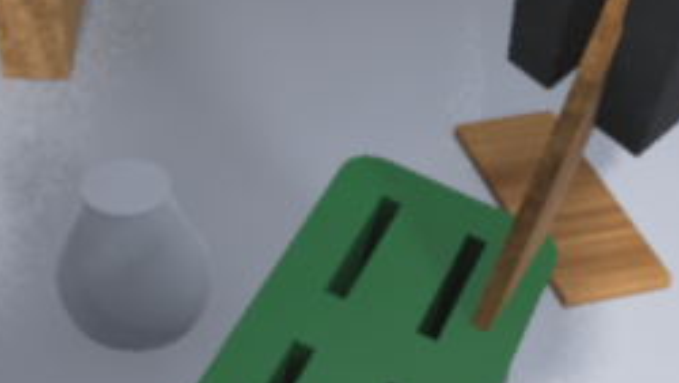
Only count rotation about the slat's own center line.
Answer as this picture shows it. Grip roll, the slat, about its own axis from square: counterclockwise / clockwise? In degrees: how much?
19° counterclockwise

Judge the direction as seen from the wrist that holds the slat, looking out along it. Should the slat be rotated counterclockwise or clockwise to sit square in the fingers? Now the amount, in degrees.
19° clockwise

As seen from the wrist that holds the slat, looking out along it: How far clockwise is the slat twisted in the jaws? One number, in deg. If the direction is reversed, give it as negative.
-19

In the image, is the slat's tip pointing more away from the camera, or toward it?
away
